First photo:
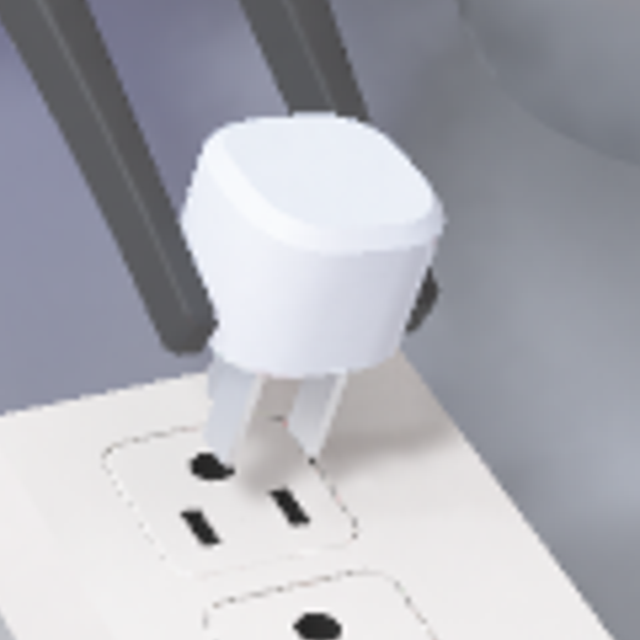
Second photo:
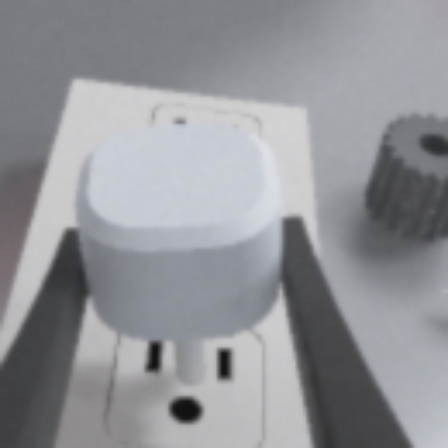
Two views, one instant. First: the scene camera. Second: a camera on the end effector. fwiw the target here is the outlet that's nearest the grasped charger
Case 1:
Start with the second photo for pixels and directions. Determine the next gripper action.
Tilt the grasped charger's top 11° right, pivoting on its tip. Turn it 4° clockwise, as seen from its top. Shift the grasped charger 1 mm right and 1 mm to the far side. Then slide it straight in.
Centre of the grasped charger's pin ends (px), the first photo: (241, 423)
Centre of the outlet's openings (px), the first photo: (229, 493)
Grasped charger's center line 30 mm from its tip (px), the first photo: (308, 229)
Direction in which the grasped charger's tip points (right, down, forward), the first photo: [-0.20, 0.67, 0.71]
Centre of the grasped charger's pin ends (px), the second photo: (191, 350)
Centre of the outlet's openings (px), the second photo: (188, 383)
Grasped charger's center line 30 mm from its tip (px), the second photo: (180, 217)
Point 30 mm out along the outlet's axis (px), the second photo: (213, 272)
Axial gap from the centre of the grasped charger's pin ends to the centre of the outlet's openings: 11 mm
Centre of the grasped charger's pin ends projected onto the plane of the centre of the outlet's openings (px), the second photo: (183, 385)
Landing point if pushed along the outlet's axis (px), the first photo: (233, 489)
